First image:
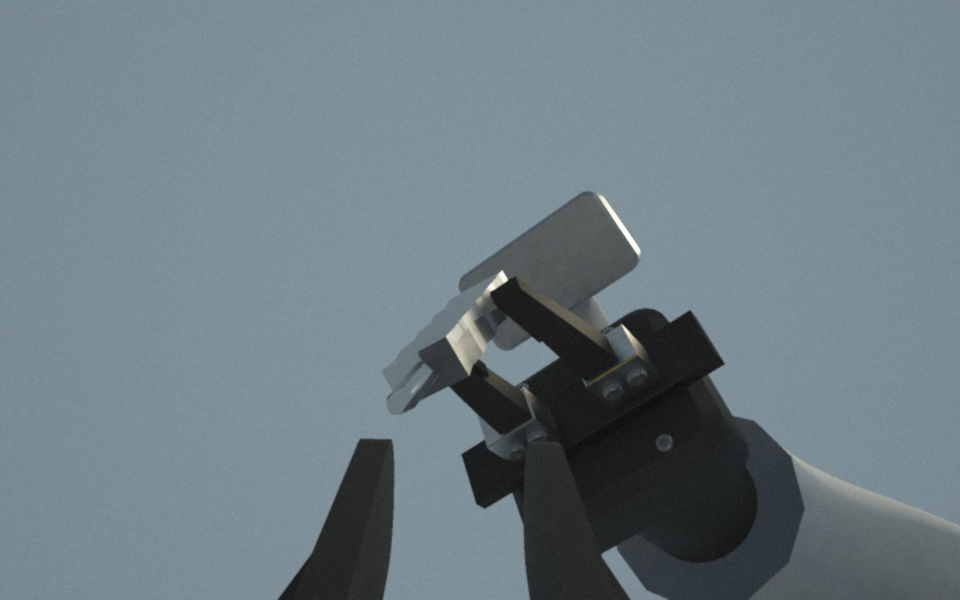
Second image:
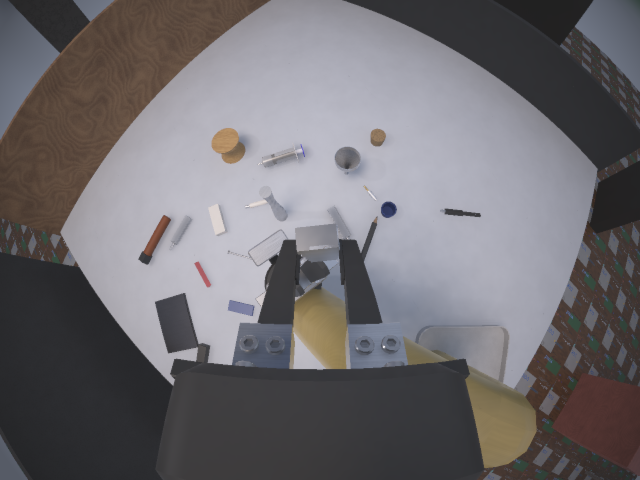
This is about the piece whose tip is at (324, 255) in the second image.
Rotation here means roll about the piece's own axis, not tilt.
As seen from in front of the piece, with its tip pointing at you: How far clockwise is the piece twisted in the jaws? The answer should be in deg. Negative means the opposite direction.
6
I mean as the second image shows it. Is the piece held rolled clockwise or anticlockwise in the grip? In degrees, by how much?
anticlockwise, 6 degrees
